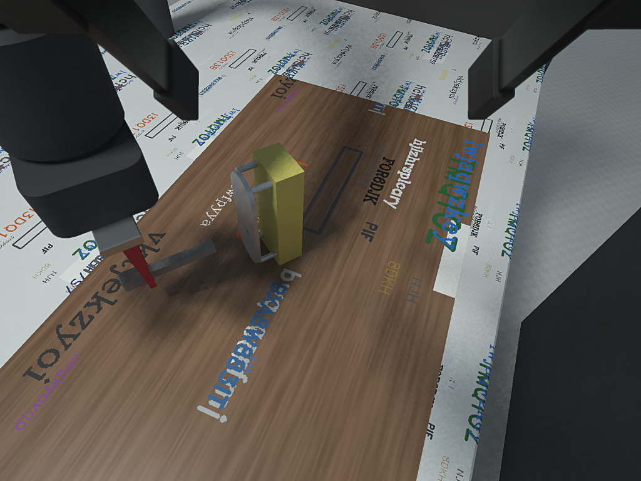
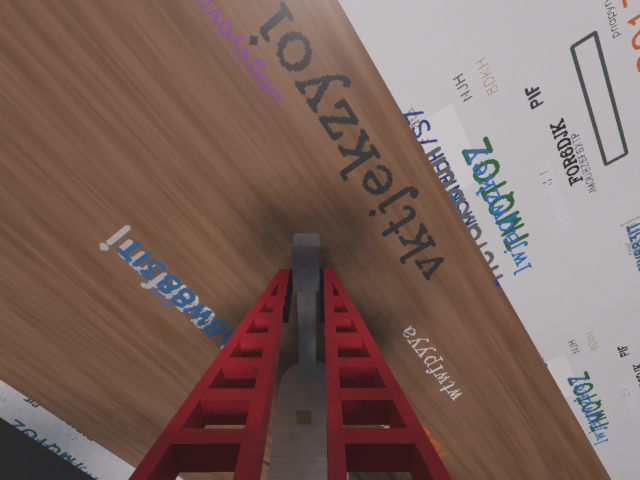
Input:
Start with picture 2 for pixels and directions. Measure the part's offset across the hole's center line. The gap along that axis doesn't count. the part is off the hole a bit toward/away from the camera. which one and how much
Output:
away, 3.1 mm
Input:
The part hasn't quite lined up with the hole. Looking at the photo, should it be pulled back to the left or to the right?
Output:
It should be pulled back to the left.
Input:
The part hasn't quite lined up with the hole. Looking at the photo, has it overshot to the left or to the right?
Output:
It has overshot to the right.
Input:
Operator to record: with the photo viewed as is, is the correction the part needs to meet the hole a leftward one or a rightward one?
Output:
Leftward
